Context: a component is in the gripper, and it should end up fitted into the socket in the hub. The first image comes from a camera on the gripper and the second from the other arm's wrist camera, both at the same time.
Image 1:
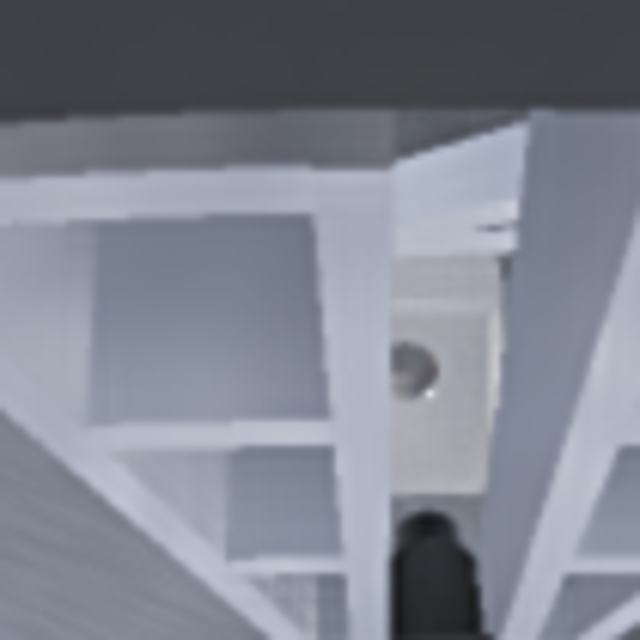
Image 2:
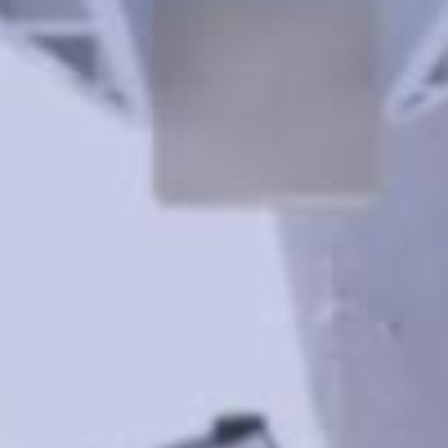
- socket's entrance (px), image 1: [405, 371]
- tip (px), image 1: [426, 535]
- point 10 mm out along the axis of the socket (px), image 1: [407, 417]
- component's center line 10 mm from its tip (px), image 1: [432, 598]
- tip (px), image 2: [239, 416]
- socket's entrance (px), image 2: [225, 207]
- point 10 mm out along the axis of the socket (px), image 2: [225, 277]
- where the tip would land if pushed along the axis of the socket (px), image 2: [239, 207]
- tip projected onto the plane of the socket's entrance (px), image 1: [416, 385]
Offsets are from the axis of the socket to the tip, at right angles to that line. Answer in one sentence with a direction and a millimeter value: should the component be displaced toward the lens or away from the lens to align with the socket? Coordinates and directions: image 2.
It should be displaced 1.4 mm away from the lens.
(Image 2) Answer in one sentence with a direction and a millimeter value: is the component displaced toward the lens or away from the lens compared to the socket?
It is displaced 1.4 mm toward the lens.
